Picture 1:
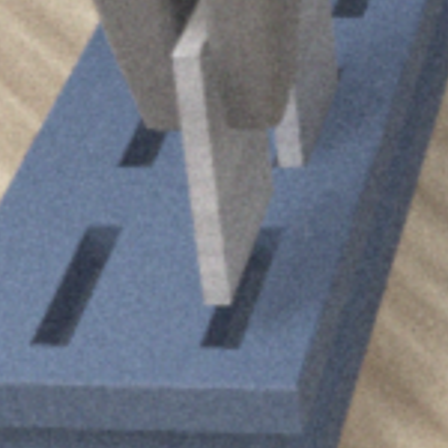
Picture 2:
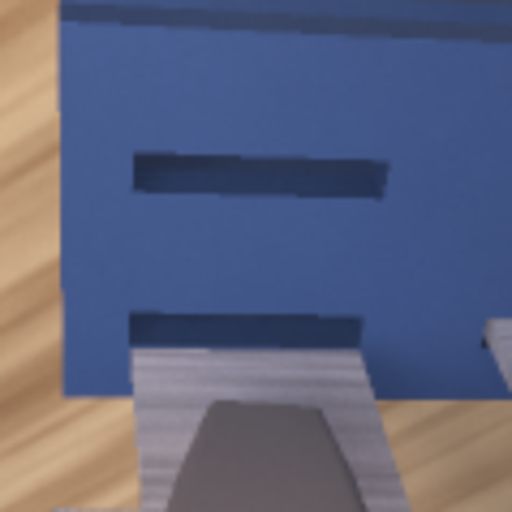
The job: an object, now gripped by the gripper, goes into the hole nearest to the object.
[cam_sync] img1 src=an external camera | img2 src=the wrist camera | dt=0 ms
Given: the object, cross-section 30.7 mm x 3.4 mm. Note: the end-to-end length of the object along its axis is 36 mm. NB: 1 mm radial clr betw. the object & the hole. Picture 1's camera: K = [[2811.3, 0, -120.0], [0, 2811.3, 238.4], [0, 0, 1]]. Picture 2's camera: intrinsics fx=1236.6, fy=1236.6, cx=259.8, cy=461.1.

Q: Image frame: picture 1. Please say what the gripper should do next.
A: Move the object 0.9 mm farther from the camera. Then push it straight in.

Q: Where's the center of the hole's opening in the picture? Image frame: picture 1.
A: [243, 285]

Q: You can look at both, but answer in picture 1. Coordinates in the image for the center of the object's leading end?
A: [240, 246]

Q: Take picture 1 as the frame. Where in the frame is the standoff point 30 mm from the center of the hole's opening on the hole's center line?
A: [218, 86]

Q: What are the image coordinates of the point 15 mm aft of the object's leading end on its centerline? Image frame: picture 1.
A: [228, 147]

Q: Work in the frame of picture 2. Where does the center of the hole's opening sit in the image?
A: [246, 330]

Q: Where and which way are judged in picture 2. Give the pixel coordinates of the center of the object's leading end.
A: [245, 359]

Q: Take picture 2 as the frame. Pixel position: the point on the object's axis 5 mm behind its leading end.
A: [250, 380]

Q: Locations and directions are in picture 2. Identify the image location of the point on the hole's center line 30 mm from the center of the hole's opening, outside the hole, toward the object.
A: [274, 465]

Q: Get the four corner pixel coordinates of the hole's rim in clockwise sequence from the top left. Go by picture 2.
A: [128, 312], [364, 315], [359, 348], [127, 345]

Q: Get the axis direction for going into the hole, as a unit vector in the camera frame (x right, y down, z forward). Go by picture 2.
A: [-0.12, -0.62, 0.77]

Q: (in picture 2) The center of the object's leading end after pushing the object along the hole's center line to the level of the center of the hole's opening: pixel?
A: [240, 333]

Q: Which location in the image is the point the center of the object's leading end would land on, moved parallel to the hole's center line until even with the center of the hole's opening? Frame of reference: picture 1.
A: [245, 288]

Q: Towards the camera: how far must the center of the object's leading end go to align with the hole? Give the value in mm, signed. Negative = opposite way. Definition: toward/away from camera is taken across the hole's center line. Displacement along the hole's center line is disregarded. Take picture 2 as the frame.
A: 0.3

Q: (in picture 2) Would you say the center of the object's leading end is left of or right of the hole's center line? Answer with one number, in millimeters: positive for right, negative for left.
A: -0.9
